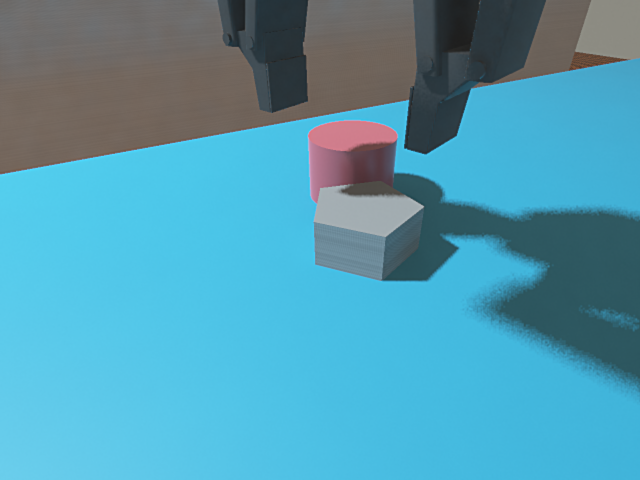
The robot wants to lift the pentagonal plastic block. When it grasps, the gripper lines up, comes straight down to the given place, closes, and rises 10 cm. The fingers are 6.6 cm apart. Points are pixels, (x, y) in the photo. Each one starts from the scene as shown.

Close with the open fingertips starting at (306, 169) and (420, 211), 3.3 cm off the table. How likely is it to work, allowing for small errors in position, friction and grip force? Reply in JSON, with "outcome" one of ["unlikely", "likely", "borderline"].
{"outcome": "unlikely"}

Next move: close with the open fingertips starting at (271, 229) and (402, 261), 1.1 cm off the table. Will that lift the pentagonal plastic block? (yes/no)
yes

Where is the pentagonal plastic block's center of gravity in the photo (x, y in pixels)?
(363, 226)

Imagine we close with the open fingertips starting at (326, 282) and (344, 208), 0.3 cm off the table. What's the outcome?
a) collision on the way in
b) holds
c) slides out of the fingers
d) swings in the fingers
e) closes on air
a

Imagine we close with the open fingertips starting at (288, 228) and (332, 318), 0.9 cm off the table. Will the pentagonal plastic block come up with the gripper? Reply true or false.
false

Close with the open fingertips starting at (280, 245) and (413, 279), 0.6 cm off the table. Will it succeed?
Yes.

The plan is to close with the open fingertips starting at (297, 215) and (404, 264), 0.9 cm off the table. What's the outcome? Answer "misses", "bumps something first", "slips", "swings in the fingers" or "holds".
holds

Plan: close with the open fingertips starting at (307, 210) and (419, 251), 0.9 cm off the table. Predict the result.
It's held firmly, and lifts cleanly.

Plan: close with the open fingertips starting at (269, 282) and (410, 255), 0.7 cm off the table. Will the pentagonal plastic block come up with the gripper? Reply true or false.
false

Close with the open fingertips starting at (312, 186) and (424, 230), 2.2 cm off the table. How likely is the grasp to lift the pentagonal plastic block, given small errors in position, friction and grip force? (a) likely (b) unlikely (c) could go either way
c
